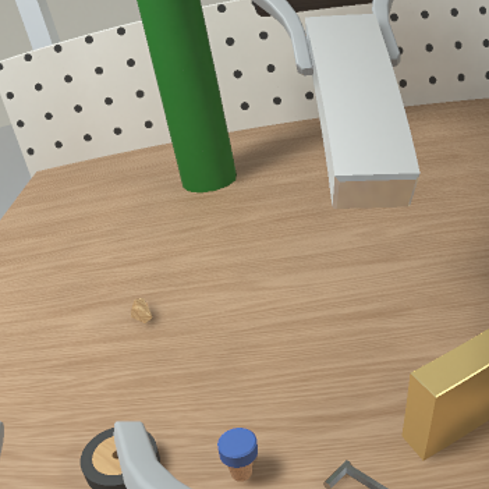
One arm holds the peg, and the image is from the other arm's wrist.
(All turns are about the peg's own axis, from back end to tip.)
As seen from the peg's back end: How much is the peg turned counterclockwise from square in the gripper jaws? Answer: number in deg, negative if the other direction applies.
5
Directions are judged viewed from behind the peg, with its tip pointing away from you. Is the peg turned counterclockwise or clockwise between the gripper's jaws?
counterclockwise
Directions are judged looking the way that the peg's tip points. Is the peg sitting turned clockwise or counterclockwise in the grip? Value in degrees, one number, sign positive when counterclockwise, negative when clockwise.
5
